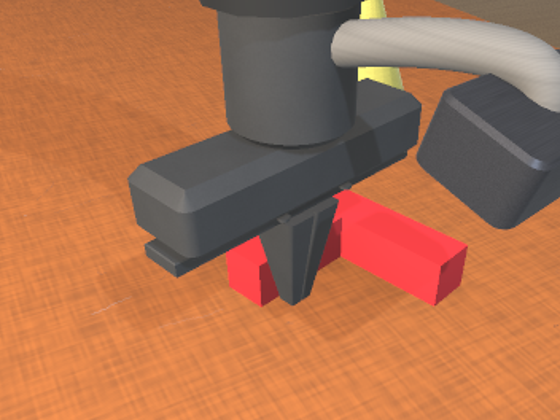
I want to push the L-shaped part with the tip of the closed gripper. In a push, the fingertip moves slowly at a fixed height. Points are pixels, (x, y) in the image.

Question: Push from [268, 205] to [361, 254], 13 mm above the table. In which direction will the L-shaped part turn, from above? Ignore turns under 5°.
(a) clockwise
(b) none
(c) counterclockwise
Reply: b
